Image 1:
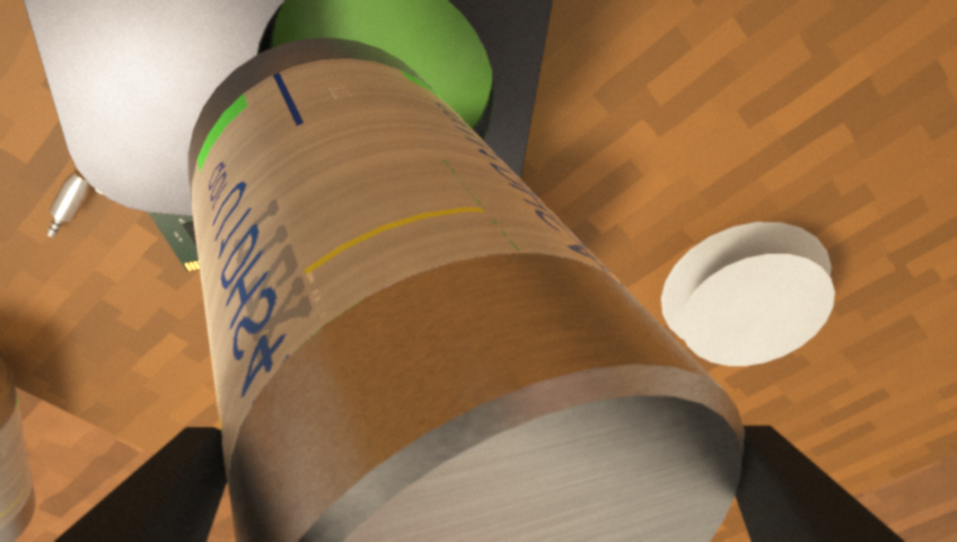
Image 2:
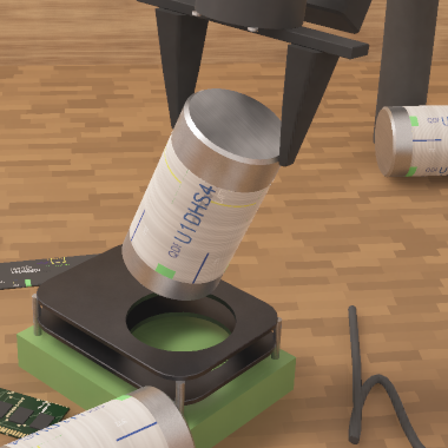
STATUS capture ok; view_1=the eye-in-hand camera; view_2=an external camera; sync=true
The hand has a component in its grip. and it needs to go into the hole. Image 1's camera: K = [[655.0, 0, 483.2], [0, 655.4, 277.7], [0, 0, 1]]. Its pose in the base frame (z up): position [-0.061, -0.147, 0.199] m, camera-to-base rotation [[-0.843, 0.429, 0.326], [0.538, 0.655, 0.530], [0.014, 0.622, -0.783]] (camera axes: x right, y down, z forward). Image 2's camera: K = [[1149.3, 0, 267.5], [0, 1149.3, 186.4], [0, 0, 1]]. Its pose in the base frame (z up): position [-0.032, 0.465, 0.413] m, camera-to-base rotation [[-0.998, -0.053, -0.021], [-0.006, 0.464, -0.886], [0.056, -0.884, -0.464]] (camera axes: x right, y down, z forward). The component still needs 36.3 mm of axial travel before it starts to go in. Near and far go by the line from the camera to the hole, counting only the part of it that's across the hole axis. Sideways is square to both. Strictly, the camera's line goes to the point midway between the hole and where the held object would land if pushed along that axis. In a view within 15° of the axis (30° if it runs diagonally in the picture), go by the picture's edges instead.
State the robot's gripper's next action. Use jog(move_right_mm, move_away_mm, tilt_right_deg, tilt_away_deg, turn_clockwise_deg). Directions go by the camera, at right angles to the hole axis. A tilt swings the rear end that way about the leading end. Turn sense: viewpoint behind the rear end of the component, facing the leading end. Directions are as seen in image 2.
jog(6.9, -3.0, -18, 12, 0)
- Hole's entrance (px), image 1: [376, 96]
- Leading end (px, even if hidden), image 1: [327, 166]
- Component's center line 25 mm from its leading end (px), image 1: [353, 218]
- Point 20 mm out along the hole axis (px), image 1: [367, 128]
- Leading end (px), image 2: [170, 263]
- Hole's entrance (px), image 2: [181, 318]
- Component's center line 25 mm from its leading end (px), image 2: [185, 233]
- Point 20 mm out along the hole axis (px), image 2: [181, 290]
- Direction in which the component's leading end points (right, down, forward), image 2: [-0.38, 0.72, 0.58]
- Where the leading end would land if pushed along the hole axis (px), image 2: [169, 315]
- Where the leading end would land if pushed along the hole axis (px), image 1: [350, 102]

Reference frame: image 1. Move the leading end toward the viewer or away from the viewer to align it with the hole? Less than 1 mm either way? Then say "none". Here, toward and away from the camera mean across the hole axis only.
Toward

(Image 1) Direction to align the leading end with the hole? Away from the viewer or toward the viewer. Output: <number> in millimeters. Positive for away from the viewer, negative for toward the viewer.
-4
